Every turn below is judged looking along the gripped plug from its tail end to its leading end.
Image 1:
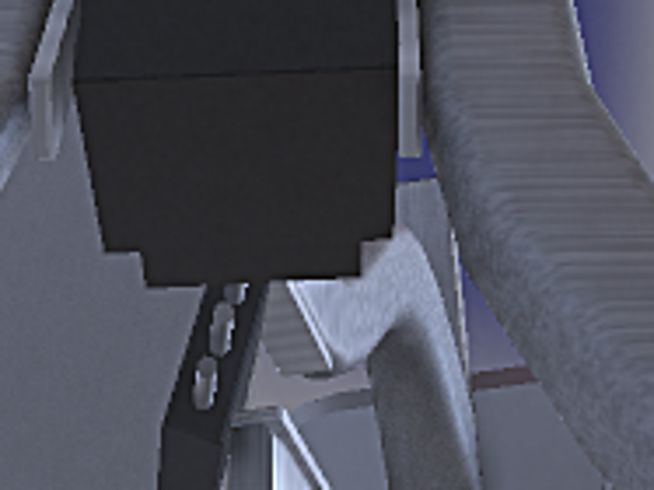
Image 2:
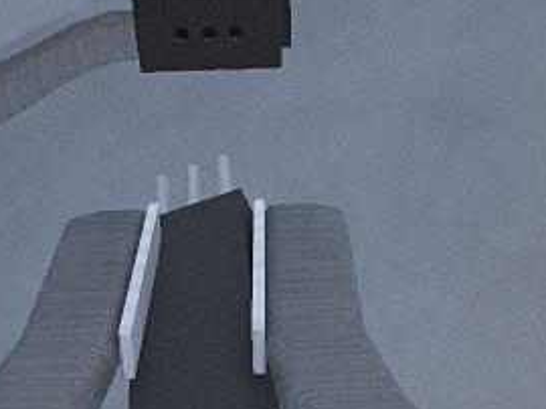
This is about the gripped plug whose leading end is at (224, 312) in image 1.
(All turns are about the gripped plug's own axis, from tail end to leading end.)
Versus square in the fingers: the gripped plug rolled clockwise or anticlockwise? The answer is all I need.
Anticlockwise
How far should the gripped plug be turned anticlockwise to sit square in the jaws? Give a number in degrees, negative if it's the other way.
-17
